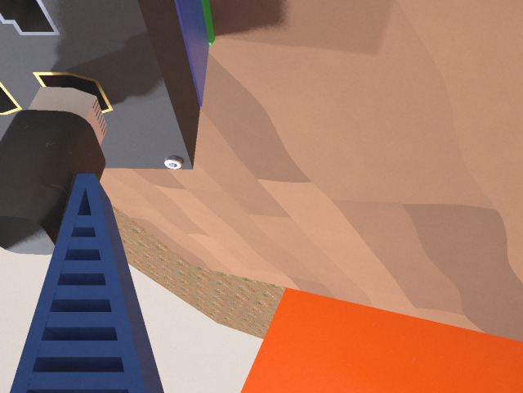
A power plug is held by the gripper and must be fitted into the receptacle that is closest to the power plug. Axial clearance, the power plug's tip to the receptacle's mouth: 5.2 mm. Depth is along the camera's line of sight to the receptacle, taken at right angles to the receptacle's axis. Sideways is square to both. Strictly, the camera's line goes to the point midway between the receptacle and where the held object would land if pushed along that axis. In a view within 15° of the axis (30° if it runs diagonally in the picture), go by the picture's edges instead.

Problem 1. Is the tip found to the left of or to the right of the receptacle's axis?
Right

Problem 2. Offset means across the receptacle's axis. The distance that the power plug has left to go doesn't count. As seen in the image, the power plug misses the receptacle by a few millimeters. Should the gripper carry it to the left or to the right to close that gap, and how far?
To the left, 1.0 mm

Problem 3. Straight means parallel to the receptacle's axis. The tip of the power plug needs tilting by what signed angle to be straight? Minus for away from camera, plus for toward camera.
+9.7°

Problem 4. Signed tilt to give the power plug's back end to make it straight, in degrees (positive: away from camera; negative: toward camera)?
+9.7°

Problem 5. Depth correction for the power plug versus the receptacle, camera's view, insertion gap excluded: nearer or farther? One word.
farther

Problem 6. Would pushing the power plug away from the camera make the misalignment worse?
No

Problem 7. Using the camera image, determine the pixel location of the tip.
[77, 110]

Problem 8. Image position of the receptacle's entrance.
[77, 95]

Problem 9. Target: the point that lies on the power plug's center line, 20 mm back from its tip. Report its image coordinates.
[51, 167]

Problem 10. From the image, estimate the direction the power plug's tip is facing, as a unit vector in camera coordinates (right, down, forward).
[0.05, -0.78, 0.62]

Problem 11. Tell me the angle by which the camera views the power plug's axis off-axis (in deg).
47.1

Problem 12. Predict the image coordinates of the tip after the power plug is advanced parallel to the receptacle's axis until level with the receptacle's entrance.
[81, 95]

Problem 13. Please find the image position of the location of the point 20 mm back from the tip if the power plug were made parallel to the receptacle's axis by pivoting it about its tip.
[58, 177]
